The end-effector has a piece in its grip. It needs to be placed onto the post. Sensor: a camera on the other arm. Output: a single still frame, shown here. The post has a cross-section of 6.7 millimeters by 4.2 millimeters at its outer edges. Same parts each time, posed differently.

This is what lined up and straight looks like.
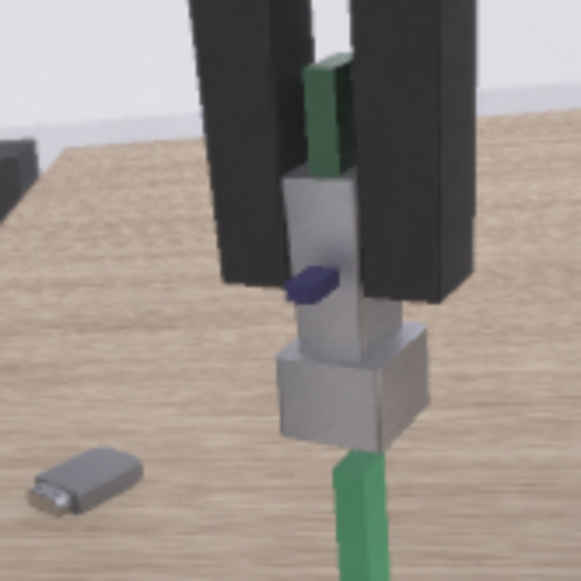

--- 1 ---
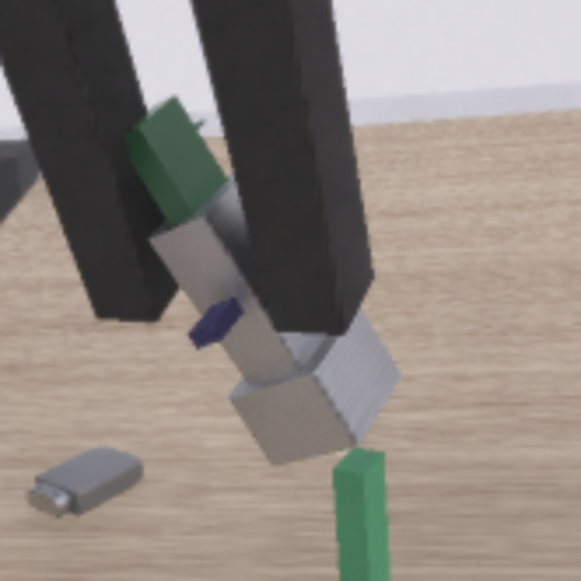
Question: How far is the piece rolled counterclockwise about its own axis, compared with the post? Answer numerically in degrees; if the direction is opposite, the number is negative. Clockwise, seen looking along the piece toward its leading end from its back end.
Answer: -0.3

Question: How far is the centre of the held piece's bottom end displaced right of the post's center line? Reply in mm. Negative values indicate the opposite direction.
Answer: -2.3

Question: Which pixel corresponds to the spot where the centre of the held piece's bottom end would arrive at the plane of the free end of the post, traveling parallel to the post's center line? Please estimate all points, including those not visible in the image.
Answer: (340, 461)

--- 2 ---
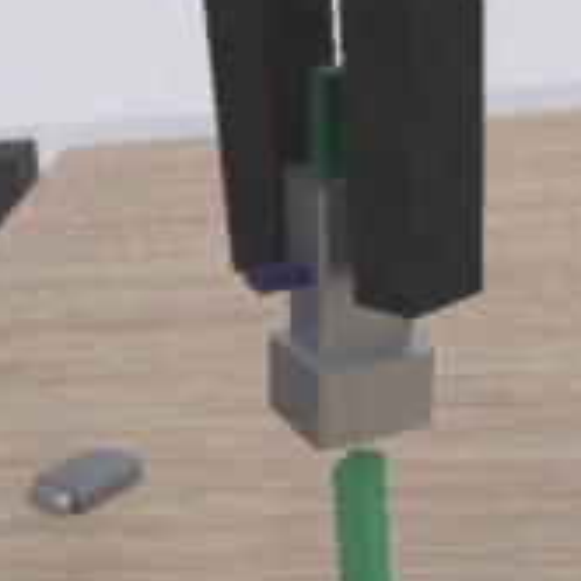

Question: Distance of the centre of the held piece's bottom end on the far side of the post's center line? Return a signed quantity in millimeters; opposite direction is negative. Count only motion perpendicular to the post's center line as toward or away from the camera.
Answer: 2.4

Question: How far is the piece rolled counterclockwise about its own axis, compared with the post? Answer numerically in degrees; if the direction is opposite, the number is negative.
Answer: -36.5

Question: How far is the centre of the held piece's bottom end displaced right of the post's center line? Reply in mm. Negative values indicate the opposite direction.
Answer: -0.9

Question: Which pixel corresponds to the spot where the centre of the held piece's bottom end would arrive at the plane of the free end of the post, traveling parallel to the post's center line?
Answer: (350, 452)

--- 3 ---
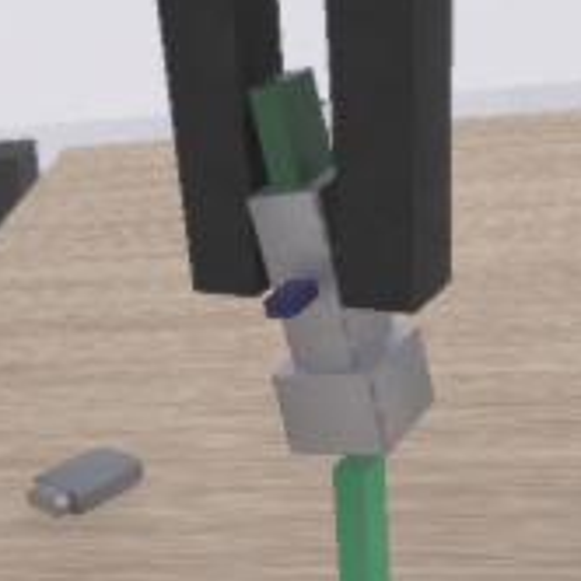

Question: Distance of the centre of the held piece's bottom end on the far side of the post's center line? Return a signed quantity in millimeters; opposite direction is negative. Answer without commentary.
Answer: 0.9

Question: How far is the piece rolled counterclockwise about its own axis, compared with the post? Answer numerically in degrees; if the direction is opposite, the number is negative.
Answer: 0.0

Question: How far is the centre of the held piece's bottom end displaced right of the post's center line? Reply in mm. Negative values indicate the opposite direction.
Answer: 0.9

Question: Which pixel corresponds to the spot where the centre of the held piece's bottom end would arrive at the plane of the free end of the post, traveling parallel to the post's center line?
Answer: (365, 457)

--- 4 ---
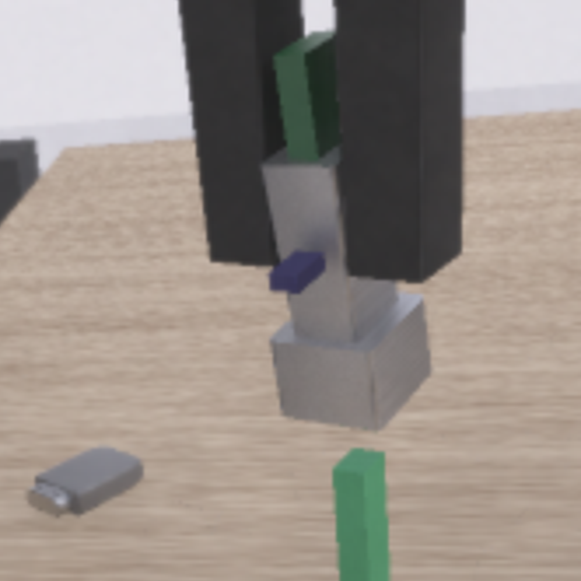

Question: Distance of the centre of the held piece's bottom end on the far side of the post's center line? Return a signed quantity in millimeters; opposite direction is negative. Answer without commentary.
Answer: 1.4

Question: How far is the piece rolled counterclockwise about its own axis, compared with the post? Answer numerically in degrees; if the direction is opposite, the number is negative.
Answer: -2.7

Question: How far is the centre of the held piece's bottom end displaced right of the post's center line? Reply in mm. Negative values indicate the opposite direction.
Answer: 0.3

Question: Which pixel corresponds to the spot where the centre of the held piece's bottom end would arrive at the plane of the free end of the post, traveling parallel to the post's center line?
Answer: (361, 455)

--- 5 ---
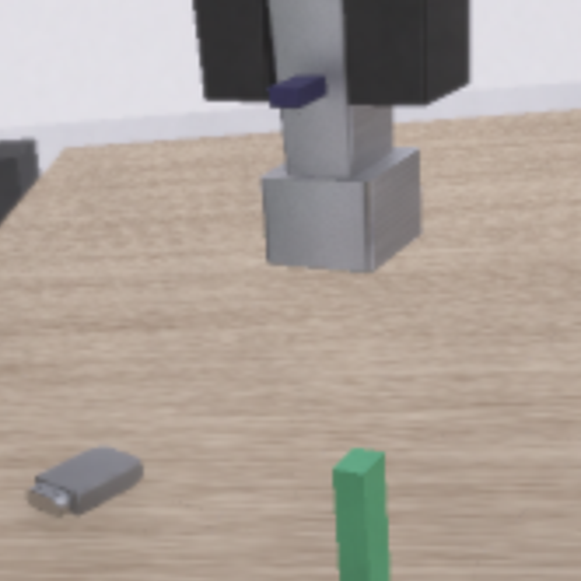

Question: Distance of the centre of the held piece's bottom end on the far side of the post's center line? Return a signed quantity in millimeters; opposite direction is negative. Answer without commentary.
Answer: -0.2

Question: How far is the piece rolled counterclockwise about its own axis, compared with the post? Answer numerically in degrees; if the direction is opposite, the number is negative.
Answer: 0.0

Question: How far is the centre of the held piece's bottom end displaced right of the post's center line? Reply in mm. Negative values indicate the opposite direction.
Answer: -0.1

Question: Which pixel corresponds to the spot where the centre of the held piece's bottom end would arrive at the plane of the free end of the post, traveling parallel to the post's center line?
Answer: (357, 461)

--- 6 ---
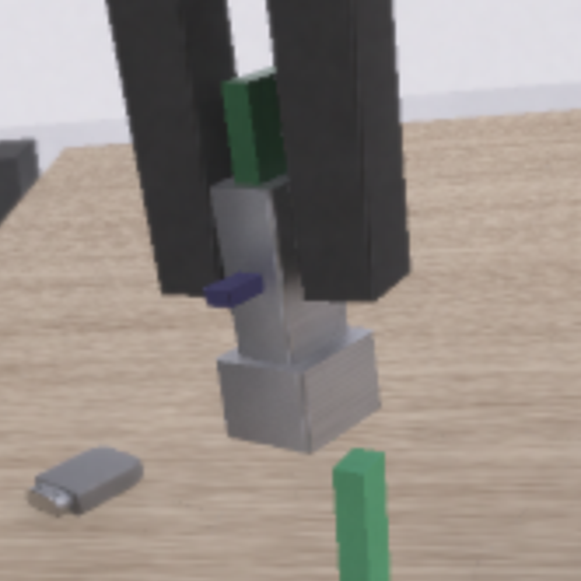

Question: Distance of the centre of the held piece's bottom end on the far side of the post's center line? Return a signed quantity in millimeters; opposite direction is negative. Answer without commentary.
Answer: 3.2

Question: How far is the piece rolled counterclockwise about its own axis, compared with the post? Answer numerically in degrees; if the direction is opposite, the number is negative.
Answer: -10.3

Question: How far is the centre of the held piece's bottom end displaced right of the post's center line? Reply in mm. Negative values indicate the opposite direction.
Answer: -6.5

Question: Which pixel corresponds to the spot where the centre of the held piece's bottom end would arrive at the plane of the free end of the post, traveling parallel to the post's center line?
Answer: (306, 451)

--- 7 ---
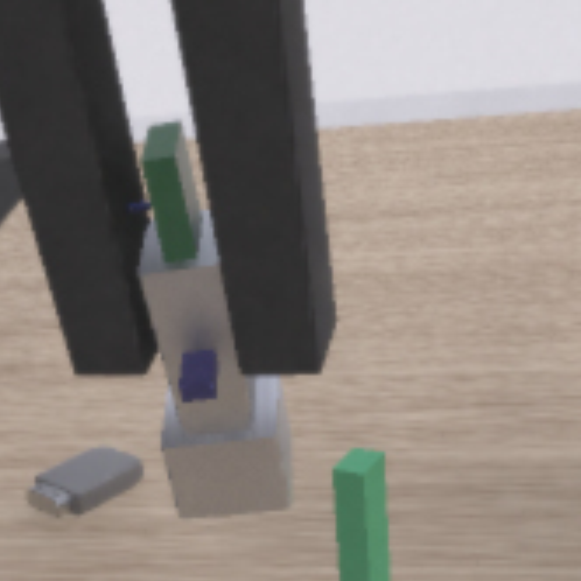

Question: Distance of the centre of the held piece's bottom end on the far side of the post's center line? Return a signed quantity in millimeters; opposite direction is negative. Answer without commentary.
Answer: -6.8

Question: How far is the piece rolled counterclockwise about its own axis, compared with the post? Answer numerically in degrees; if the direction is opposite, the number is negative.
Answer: 24.5

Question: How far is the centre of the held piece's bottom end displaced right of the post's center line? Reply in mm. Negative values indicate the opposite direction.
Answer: -15.2

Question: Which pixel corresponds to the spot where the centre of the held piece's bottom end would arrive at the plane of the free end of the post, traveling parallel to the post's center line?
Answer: (237, 490)
